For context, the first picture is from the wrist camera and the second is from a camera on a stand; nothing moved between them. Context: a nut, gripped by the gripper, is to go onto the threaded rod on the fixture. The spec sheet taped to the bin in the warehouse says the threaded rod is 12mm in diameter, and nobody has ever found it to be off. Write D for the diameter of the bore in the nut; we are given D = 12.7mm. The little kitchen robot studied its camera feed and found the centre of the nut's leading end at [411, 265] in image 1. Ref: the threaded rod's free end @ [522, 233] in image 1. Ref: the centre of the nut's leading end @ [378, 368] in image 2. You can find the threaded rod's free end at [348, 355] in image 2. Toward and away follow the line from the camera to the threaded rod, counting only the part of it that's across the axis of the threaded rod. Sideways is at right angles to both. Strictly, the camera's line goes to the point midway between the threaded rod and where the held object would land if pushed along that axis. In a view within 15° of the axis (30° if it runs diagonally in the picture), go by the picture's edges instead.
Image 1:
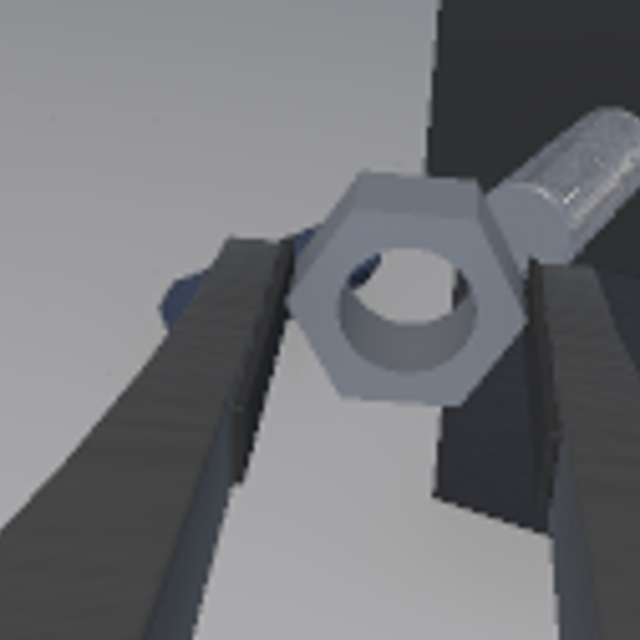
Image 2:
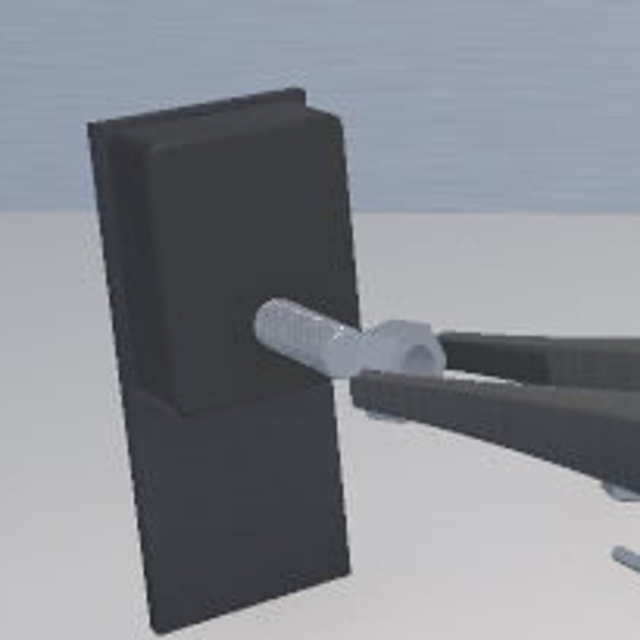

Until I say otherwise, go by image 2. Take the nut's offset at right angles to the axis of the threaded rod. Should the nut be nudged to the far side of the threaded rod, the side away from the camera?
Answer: Yes
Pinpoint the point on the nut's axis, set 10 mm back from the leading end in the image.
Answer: [416, 373]
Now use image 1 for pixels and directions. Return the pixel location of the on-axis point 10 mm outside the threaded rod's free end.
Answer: [488, 264]
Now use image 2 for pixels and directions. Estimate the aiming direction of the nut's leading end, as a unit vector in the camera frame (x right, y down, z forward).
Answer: [-0.88, -0.12, 0.46]
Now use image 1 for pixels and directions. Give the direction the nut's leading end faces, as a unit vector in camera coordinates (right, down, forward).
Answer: [-0.01, -0.41, 0.91]
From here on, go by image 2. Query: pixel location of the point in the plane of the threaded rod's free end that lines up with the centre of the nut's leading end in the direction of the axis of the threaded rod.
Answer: [330, 346]
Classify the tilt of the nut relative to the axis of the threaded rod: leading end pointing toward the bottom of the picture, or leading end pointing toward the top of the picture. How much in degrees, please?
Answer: 12.9° down
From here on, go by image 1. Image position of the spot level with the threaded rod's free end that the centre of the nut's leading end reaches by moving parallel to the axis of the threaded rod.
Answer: [491, 200]
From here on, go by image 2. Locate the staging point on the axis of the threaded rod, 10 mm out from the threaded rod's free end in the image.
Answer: [370, 365]
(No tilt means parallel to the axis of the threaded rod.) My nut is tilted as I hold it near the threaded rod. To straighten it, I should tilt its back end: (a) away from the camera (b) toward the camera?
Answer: b
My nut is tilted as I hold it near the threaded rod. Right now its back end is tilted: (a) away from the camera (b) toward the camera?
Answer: a
